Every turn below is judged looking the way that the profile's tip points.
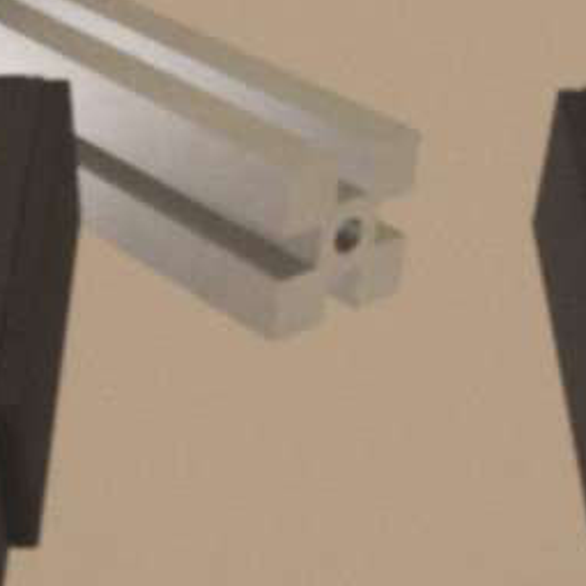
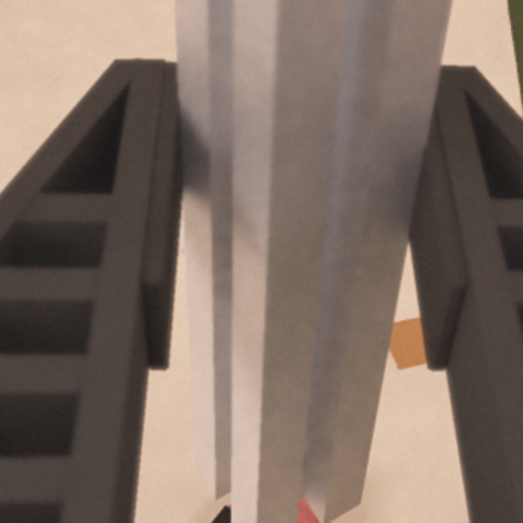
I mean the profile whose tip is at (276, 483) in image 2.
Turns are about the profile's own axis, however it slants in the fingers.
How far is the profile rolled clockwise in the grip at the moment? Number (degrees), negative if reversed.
-30
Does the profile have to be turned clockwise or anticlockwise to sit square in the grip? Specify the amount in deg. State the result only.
30° clockwise
